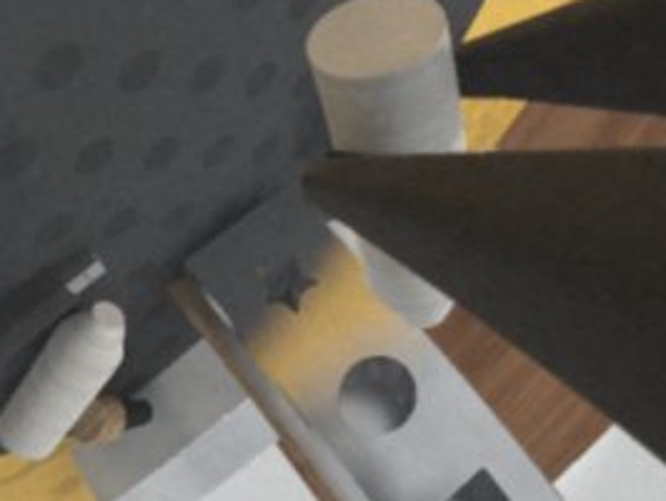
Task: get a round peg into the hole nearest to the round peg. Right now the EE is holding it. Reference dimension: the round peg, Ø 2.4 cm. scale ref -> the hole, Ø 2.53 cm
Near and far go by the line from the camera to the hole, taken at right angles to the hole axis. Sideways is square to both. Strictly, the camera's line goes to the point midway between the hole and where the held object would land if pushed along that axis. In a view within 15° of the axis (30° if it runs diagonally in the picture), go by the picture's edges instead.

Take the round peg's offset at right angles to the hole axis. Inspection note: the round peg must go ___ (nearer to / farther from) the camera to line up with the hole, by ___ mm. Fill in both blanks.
Farther from, 4.6 mm

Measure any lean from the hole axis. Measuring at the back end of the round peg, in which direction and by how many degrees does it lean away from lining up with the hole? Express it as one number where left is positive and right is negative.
+20.8°

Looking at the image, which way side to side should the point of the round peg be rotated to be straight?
Left

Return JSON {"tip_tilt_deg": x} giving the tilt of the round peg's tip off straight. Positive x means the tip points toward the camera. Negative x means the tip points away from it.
{"tip_tilt_deg": 7.2}
